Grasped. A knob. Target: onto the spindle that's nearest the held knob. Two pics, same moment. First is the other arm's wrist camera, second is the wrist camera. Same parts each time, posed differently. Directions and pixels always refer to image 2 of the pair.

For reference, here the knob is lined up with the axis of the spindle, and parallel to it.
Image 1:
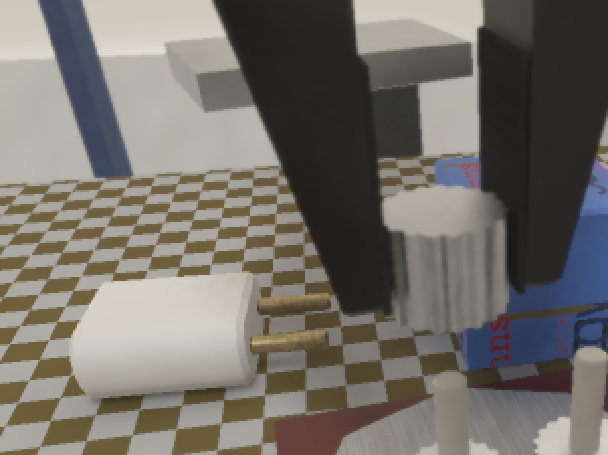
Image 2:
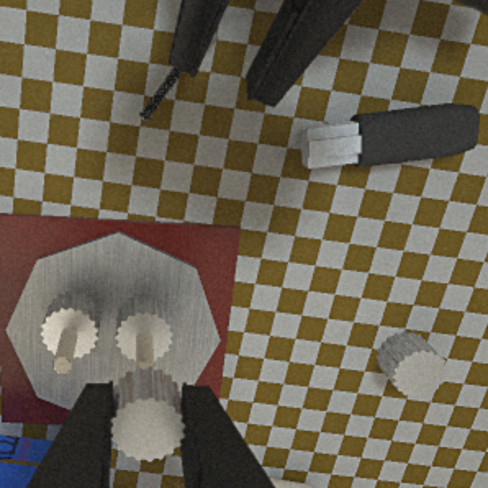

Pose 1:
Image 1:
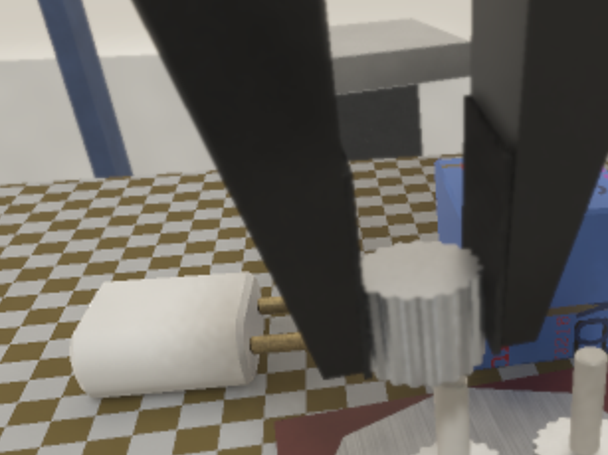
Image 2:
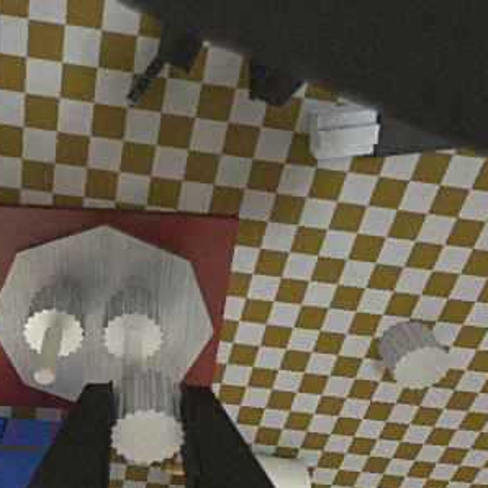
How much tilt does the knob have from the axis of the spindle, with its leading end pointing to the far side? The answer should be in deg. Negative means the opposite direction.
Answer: 0

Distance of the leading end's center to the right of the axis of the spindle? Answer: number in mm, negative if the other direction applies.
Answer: +3.7

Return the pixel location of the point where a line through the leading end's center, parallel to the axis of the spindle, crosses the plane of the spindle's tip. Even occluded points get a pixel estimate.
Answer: (146, 381)

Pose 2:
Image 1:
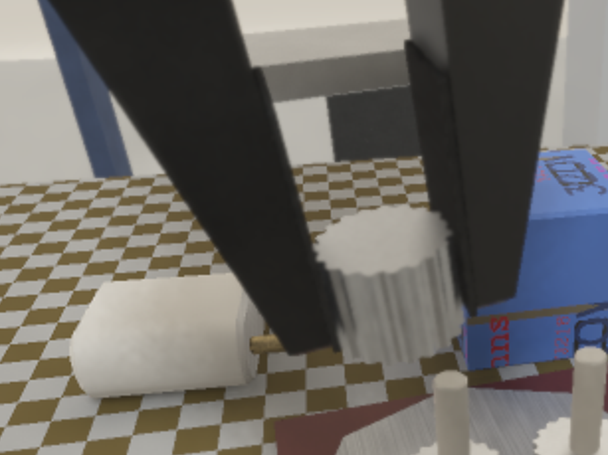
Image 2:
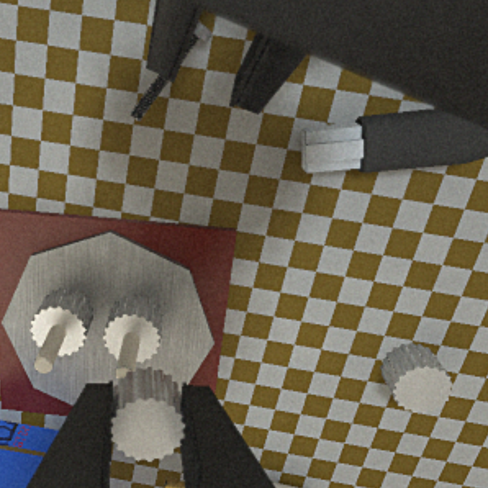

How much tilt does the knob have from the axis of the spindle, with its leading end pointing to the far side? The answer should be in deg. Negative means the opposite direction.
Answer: +4

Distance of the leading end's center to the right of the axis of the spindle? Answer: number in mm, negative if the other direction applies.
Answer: +6.8

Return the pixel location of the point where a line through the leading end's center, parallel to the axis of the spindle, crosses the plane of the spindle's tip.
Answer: (149, 370)
